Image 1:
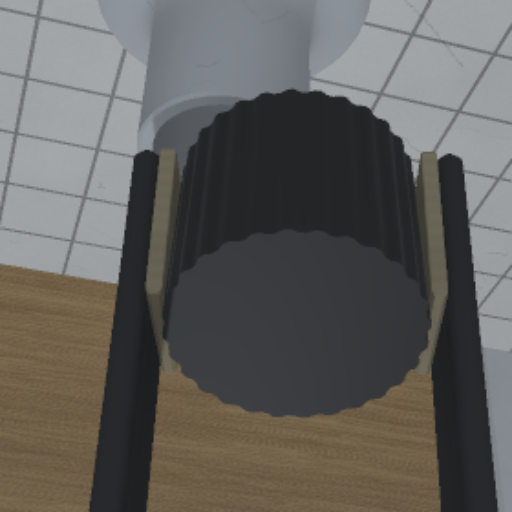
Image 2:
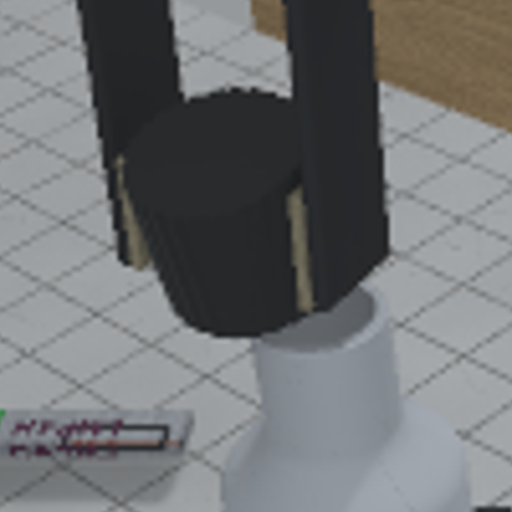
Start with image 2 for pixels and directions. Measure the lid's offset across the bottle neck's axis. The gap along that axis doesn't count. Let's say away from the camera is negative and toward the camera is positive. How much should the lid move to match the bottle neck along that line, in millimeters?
+5 mm
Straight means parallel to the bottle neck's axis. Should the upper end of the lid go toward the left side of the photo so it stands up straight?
No
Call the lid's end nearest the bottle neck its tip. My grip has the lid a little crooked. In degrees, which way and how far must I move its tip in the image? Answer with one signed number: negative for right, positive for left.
6°
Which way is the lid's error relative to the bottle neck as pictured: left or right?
Left
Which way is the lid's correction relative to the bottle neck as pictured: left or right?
Right
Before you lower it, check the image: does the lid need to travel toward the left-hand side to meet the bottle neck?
No
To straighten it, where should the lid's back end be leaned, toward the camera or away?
It should be leaned away from the camera.
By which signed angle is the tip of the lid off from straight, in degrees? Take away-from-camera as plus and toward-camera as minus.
+10°
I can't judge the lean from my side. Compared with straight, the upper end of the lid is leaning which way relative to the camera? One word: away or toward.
toward
